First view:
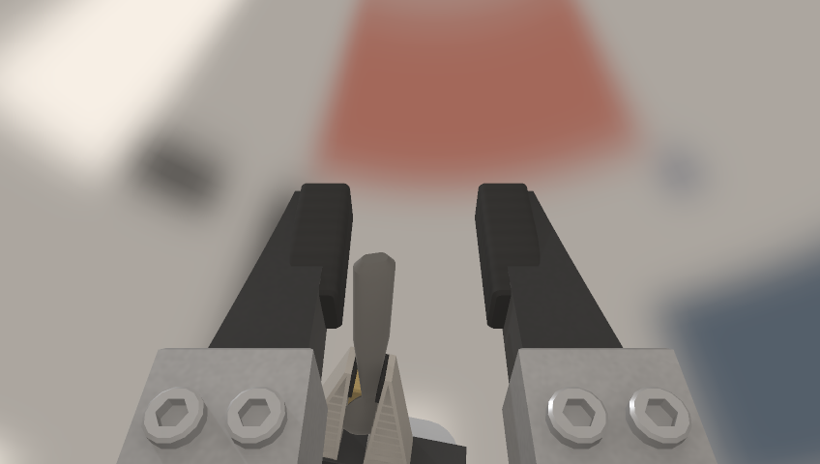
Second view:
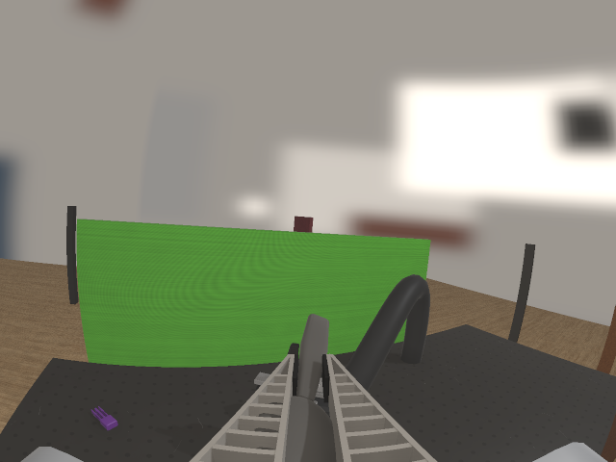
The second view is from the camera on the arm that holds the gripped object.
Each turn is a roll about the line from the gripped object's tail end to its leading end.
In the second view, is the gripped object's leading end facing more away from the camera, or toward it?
Away
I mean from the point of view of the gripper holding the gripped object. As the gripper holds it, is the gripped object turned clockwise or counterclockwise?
Clockwise
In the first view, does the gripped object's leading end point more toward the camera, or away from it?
Toward
